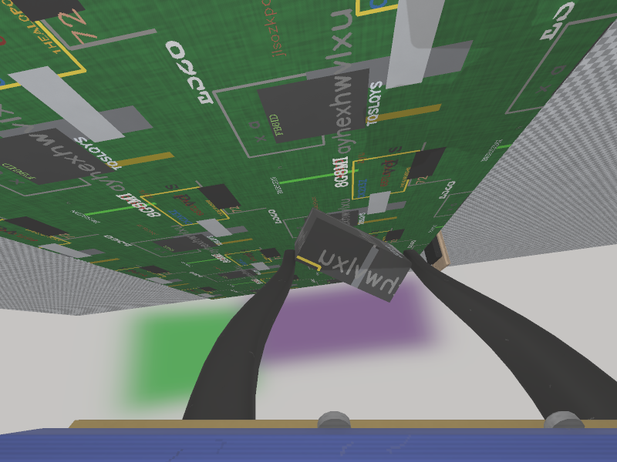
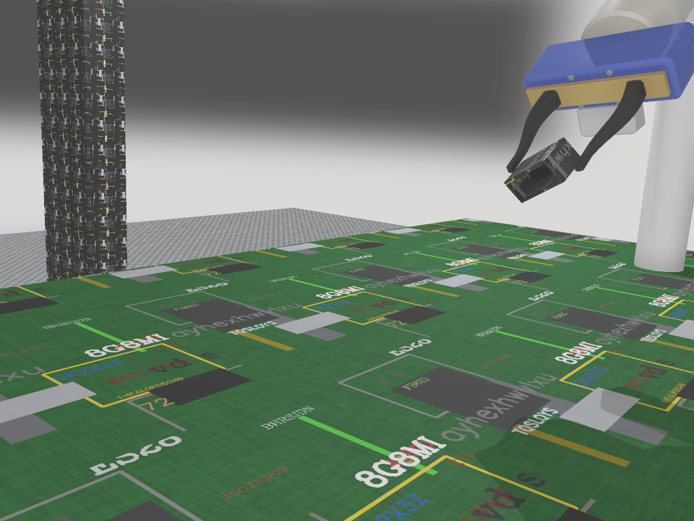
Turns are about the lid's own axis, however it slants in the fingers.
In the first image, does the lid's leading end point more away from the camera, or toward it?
away
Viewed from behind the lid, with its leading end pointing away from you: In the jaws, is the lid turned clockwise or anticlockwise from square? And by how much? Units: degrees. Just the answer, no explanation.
clockwise, 26 degrees
